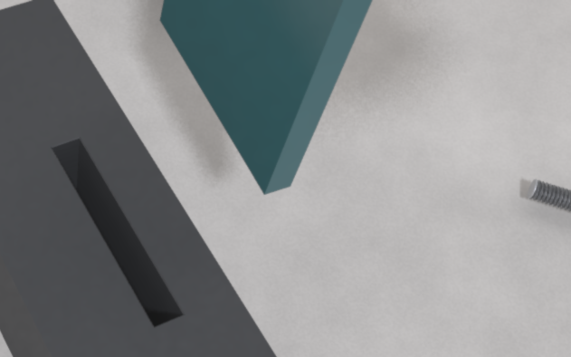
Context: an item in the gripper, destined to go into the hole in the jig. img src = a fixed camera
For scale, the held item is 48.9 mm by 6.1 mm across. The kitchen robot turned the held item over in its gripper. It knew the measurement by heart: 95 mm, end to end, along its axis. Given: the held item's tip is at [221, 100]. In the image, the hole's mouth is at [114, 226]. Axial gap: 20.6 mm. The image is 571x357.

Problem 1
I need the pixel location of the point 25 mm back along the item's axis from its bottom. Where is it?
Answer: [248, 12]
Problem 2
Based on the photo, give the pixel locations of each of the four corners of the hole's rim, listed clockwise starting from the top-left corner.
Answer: [51, 147], [79, 137], [183, 314], [154, 326]
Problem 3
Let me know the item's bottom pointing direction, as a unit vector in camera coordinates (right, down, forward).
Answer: [-0.13, 0.51, 0.85]
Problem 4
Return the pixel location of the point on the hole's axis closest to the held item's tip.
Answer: [121, 169]
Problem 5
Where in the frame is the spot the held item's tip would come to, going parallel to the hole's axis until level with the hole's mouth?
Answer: [207, 159]
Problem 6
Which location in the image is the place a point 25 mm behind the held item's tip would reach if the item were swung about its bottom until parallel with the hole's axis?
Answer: [243, 12]
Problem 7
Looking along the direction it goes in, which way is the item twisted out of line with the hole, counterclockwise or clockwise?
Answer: It's twisted 2.7° clockwise out of line.
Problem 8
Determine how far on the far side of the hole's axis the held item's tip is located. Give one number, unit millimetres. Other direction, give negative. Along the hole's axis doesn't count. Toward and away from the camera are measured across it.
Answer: +22
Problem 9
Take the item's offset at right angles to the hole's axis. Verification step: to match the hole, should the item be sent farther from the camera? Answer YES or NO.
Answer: NO
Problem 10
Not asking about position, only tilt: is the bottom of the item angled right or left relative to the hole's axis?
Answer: Left
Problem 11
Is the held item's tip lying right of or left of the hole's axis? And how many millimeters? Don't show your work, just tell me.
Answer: Right, 17 mm
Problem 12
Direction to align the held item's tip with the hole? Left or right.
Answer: Left
